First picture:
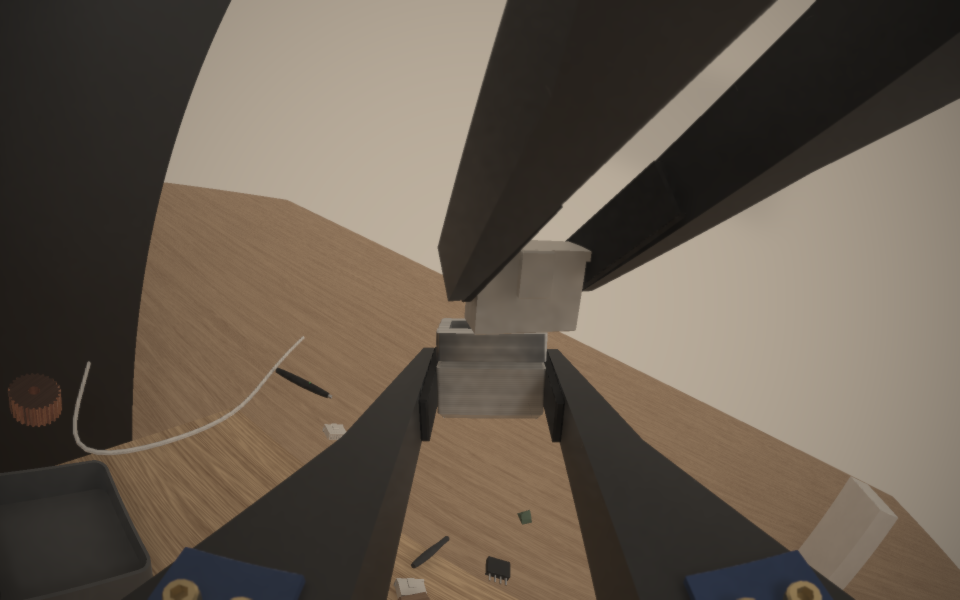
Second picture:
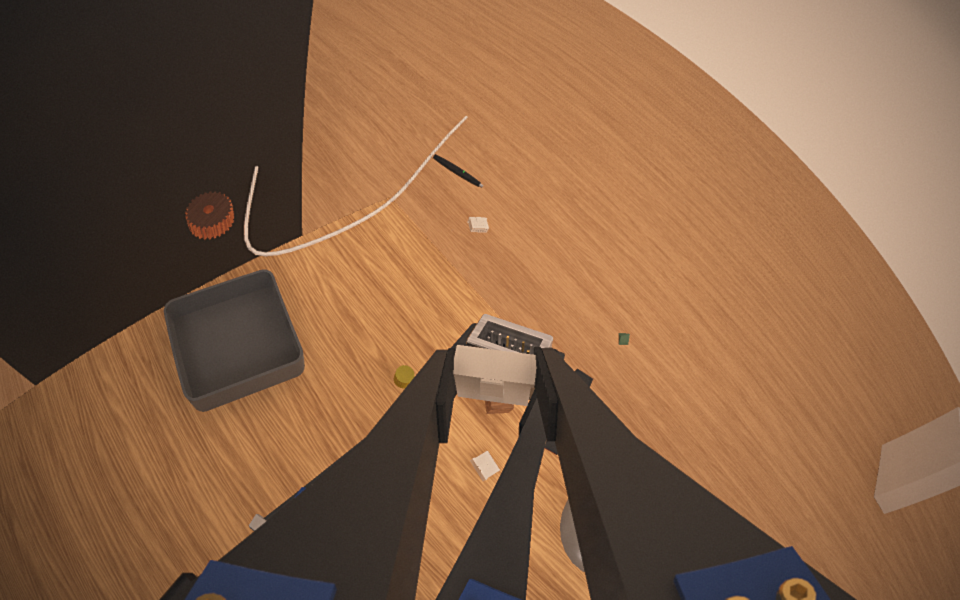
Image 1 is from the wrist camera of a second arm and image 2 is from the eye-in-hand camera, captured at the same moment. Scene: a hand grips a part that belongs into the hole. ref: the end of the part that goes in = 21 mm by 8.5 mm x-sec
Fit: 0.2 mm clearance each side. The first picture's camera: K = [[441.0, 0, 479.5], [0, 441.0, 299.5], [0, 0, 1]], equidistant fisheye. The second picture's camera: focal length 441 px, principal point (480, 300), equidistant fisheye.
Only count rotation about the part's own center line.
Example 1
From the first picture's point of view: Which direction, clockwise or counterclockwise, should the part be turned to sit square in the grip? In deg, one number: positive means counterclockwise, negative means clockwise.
10
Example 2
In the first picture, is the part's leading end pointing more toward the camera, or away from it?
Away
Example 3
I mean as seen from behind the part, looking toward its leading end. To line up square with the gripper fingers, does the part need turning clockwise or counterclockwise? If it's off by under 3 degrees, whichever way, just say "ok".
Counterclockwise
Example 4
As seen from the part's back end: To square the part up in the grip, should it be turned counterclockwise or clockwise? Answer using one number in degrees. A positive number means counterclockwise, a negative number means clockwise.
10
